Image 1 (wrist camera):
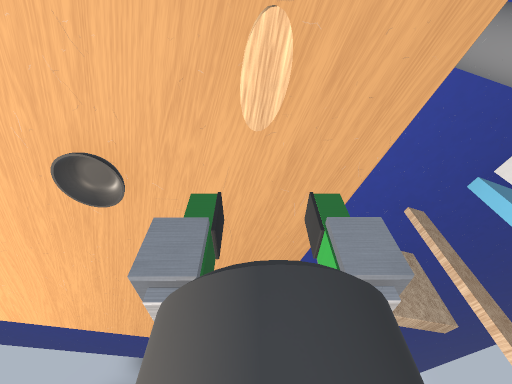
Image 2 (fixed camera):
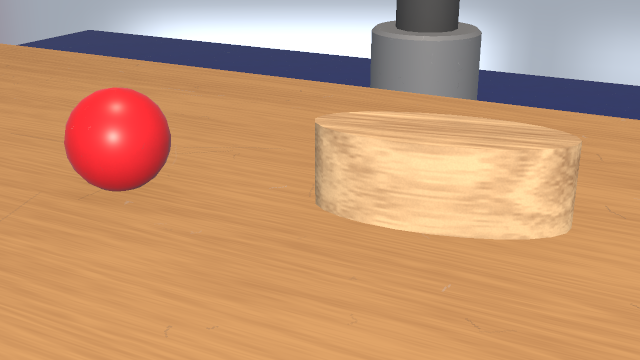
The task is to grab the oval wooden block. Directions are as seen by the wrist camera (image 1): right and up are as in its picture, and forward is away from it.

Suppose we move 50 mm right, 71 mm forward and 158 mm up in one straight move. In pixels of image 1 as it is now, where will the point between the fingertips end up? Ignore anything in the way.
(321, 11)

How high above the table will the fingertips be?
23 mm

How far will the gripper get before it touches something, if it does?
About 166 mm

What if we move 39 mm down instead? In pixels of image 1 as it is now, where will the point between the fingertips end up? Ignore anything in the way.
(264, 279)

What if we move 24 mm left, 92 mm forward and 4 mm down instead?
(234, 204)

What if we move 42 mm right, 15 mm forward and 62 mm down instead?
(334, 308)

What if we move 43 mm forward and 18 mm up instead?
(262, 177)

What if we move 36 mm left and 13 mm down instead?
(197, 231)

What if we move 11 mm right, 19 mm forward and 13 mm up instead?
(281, 183)

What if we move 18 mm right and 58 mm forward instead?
(285, 201)

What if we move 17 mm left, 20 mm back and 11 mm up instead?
(229, 184)
